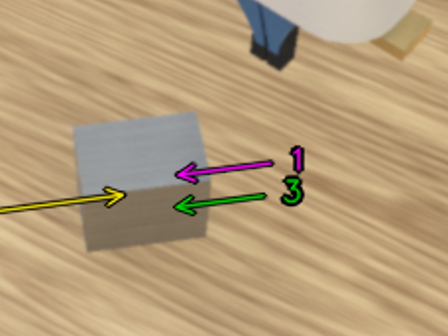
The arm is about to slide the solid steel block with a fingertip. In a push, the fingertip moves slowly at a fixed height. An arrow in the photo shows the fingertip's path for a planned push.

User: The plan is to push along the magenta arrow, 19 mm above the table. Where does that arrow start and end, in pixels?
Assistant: From (270, 163) to (178, 175)

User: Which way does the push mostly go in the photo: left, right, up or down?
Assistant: left

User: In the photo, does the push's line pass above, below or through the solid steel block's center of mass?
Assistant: Through it

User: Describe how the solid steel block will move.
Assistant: It slides along with almost no turn.
